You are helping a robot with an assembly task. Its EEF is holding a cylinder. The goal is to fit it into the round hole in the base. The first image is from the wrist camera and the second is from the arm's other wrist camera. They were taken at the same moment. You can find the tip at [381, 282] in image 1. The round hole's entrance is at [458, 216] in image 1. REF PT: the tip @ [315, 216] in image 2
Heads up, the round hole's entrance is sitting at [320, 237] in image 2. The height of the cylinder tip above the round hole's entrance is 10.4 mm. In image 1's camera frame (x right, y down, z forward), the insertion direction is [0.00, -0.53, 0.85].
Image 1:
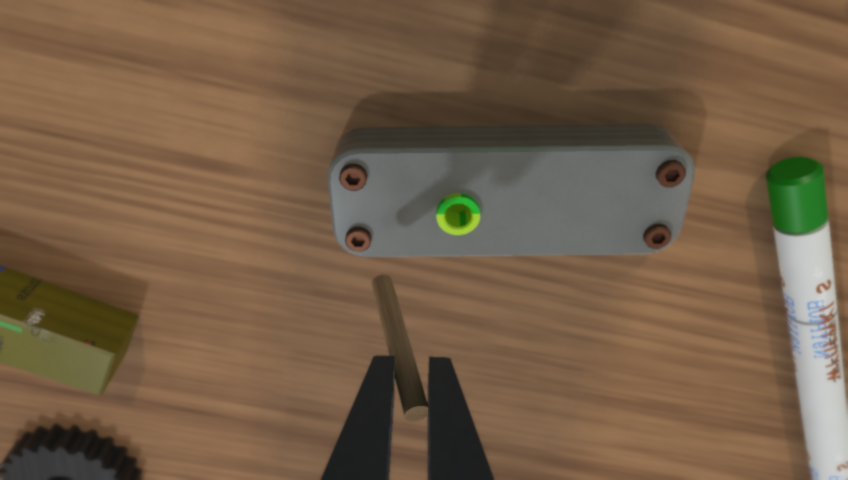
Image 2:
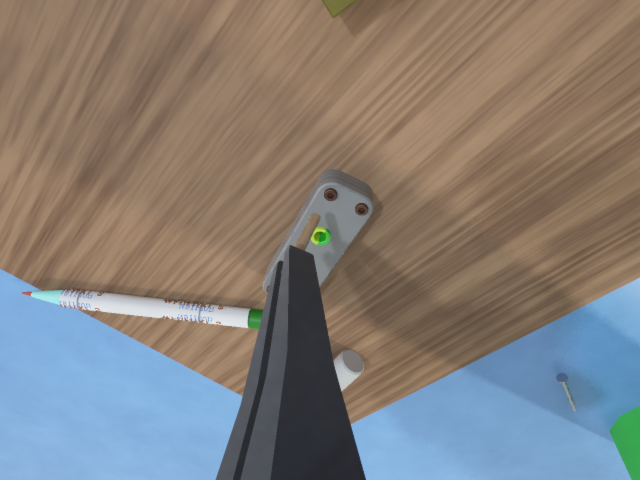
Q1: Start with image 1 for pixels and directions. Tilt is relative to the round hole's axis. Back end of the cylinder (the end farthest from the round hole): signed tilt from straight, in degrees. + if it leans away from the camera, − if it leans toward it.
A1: 8.9°
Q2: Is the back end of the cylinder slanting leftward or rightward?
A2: It slants rightward.
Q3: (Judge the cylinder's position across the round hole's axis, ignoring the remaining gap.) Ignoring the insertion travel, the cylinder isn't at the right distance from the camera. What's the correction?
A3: Bring it closer to the camera.
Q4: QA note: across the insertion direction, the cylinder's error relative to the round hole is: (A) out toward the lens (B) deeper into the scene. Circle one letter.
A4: B
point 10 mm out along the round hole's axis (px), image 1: [460, 242]
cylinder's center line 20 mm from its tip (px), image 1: [402, 360]
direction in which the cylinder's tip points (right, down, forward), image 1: [-0.24, -0.64, 0.73]
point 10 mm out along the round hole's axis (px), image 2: [318, 251]
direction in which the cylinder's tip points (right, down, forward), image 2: [0.32, -0.68, 0.66]
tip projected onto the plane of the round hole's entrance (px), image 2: [317, 202]
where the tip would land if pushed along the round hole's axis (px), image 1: [384, 253]
